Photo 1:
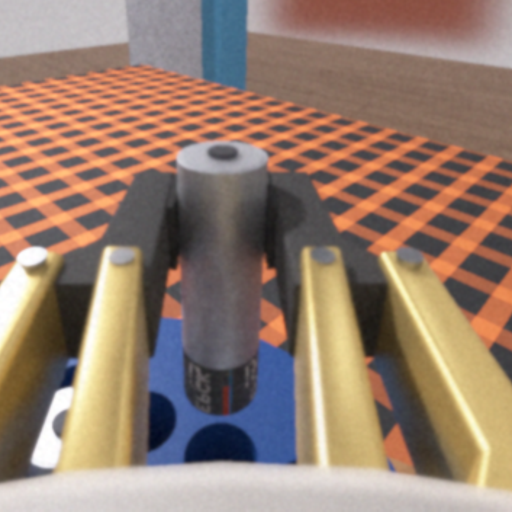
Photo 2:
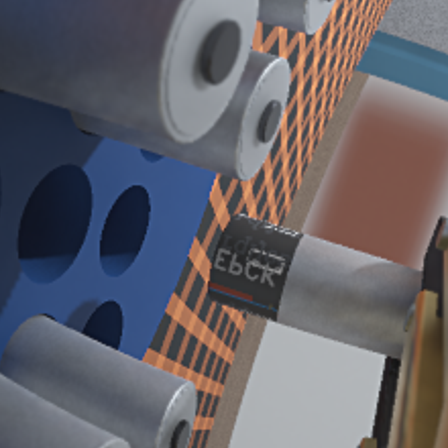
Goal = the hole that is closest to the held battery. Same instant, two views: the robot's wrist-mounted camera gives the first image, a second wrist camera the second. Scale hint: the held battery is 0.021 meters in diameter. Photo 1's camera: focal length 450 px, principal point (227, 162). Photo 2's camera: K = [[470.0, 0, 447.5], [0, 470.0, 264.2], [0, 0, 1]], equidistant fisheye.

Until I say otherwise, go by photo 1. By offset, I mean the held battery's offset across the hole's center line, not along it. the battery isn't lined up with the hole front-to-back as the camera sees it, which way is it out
back, away from the camera
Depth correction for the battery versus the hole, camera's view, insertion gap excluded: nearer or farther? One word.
nearer
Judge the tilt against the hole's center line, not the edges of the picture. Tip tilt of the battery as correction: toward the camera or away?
As correction, the tip should be tilted 2° away from the camera.
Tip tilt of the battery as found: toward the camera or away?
As found, the tip is tilted 2° toward the camera.
